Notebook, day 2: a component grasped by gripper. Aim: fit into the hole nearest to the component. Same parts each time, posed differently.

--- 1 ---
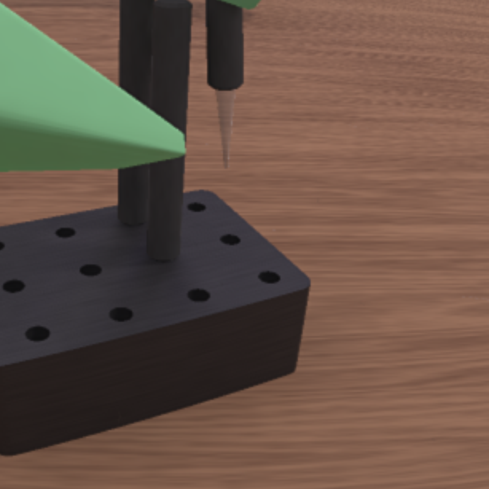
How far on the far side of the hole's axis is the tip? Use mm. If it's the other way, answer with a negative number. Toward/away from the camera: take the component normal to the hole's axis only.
-2.1
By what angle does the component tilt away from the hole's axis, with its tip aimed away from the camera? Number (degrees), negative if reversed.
1.6
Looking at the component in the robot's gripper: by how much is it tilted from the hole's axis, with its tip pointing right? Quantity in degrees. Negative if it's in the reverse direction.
4.2
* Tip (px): (226, 167)

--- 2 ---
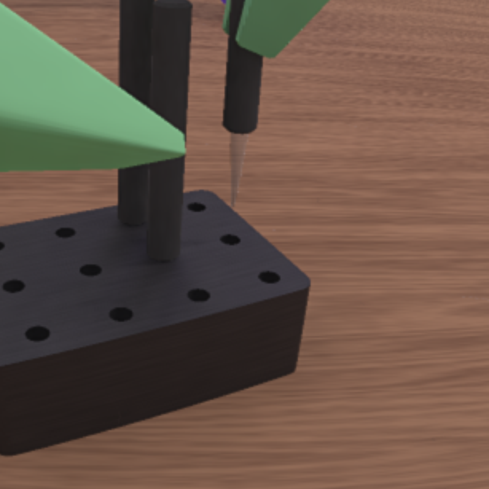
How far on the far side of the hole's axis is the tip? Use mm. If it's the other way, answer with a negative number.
0.0
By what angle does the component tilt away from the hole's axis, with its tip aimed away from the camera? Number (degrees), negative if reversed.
0.0
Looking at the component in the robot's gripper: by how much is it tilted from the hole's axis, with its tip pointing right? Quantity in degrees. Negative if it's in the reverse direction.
0.0
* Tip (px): (233, 206)

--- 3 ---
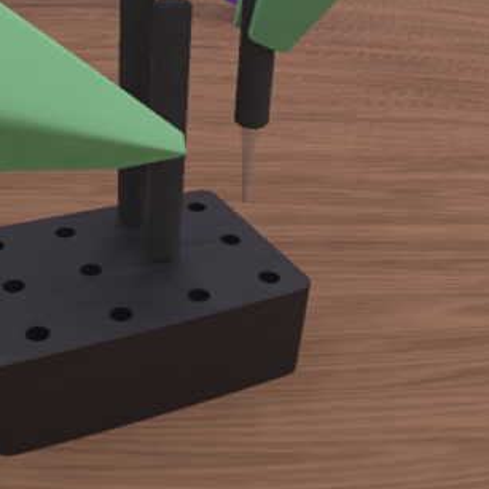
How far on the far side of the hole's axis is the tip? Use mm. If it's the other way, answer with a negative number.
1.2
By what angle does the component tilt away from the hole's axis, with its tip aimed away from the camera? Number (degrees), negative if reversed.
0.0
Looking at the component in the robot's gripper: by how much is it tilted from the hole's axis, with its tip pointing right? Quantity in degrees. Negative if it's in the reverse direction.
0.0
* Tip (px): (244, 201)

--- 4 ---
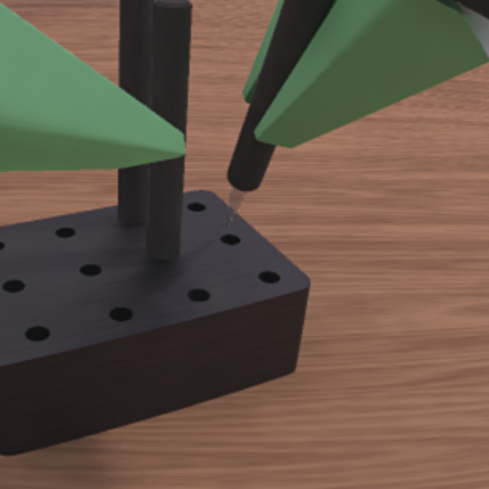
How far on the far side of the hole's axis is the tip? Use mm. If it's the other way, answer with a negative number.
-0.5
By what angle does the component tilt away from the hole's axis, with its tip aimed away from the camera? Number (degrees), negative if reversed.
27.9
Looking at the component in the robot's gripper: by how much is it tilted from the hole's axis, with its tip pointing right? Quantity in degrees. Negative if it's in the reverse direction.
-8.9
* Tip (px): (225, 226)

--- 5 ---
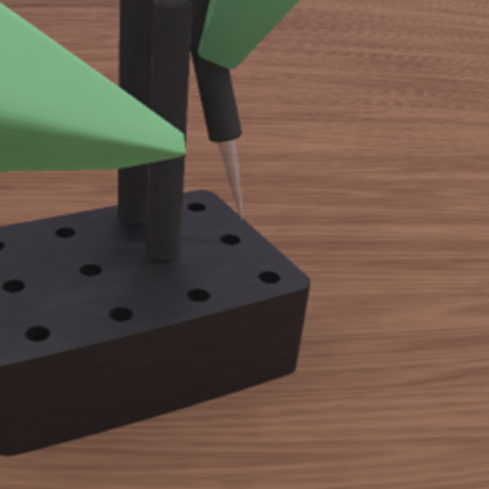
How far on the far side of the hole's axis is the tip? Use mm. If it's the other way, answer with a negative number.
-0.8
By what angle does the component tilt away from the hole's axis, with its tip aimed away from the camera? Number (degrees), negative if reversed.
-13.8
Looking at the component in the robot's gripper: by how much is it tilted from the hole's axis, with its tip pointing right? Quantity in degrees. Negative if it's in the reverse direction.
15.8
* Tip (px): (242, 220)

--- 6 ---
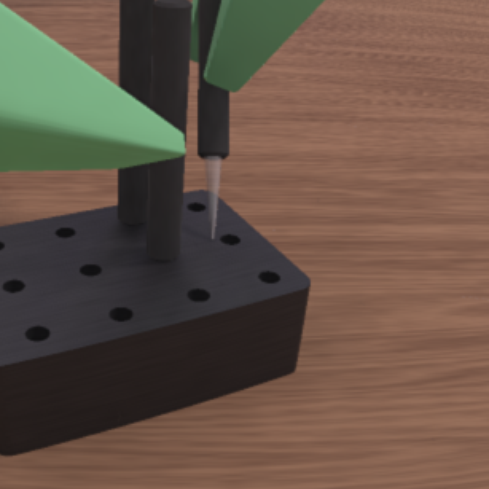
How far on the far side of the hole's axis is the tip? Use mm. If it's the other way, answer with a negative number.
-1.2
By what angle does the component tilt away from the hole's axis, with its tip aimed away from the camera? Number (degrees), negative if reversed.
-33.7
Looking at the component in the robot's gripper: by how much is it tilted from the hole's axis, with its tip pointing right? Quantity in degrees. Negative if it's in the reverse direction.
3.9
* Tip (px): (212, 238)

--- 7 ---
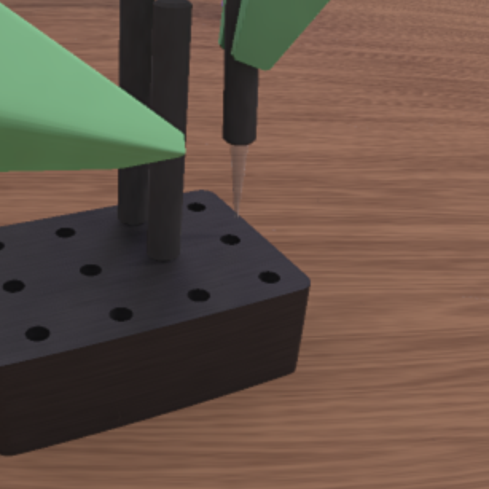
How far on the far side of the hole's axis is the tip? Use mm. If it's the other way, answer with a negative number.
3.5
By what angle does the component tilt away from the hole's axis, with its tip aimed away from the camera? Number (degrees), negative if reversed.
-2.0
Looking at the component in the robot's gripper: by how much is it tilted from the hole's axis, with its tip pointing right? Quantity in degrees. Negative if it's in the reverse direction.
2.5
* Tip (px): (236, 217)

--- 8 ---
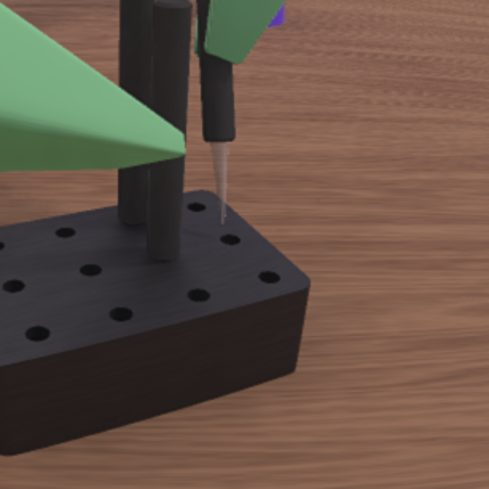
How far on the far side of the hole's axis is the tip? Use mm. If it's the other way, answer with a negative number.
1.5
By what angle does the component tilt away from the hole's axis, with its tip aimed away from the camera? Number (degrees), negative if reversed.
-20.3
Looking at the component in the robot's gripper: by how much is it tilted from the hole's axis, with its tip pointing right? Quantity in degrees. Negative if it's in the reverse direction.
6.9
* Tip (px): (222, 224)
